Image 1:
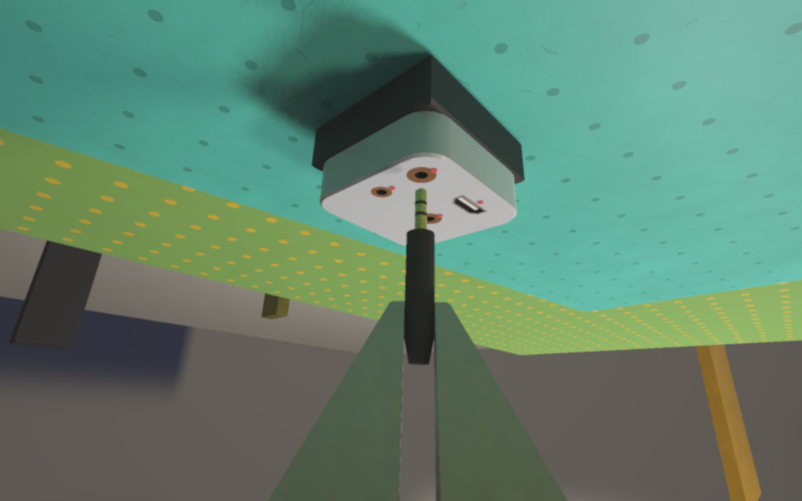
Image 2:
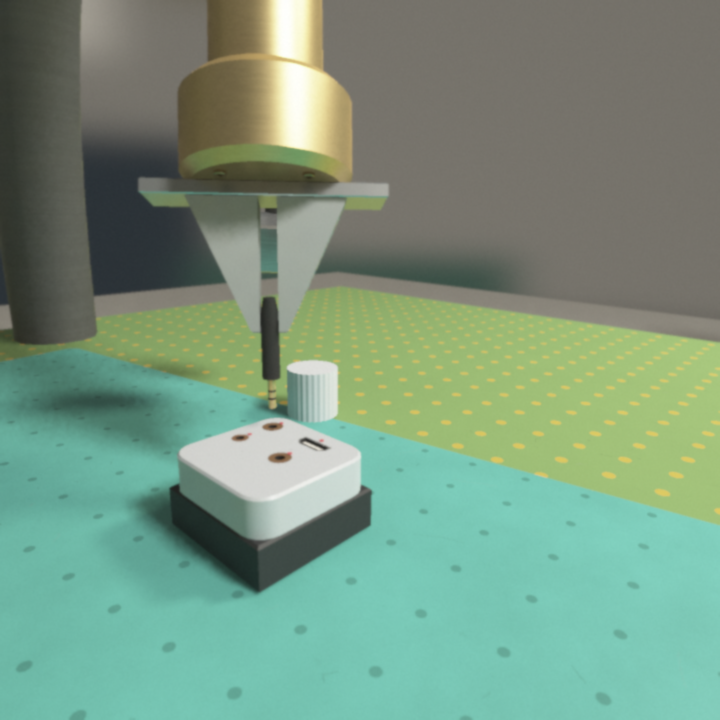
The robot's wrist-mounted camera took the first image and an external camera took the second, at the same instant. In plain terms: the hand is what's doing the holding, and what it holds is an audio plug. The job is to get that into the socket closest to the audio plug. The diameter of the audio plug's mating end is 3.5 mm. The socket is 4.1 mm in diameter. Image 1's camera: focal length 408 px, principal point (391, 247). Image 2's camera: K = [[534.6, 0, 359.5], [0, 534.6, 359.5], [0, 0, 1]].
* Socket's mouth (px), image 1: (421, 175)
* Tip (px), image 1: (421, 190)
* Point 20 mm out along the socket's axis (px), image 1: (420, 234)
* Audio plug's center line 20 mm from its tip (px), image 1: (420, 254)
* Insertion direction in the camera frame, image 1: [0.04, -0.93, 0.36]
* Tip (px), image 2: (272, 407)
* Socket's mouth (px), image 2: (272, 426)
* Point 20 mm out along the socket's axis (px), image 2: (271, 383)
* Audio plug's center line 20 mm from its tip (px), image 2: (271, 364)
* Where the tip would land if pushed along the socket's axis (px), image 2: (272, 423)
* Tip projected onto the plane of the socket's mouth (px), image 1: (421, 168)
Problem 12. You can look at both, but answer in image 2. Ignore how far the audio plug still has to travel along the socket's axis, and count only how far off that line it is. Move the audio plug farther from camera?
No
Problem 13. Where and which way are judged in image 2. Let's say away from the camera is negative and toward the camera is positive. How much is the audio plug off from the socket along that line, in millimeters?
-4 mm
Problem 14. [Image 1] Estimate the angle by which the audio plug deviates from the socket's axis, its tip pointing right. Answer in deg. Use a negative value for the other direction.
0
